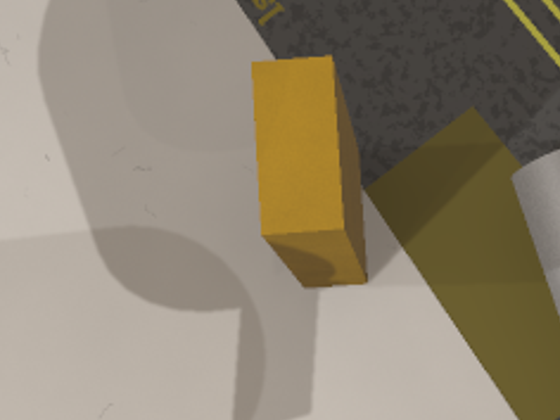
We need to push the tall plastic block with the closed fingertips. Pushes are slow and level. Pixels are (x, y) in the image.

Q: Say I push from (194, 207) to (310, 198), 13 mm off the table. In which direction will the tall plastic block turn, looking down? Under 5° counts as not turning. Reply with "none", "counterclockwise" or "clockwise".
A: clockwise
